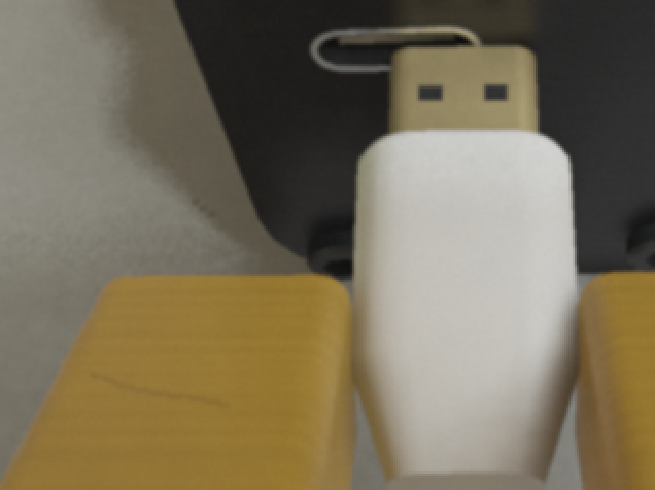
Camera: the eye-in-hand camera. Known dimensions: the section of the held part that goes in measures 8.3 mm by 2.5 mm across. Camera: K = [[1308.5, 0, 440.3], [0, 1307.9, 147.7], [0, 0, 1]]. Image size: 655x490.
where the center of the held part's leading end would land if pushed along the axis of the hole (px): (462,54)
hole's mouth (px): (396,49)

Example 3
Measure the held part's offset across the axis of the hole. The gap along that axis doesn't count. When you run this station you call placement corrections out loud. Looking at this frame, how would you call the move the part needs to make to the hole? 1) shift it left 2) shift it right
1

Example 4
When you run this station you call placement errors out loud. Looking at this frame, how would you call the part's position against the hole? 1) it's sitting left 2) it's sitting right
2

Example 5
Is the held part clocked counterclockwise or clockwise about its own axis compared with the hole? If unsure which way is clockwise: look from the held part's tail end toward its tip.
clockwise

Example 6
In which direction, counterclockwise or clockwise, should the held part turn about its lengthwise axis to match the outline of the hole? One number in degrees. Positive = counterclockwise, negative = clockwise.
+2.6
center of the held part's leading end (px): (462,56)
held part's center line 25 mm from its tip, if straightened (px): (465,484)
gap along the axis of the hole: 0 mm

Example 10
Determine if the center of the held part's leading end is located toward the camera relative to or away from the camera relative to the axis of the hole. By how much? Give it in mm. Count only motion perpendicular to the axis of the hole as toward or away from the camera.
0 mm

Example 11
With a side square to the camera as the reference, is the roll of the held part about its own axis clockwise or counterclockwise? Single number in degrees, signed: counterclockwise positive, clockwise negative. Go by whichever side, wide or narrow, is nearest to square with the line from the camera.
0.0
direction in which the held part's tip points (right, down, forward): [0.00, -0.86, 0.52]
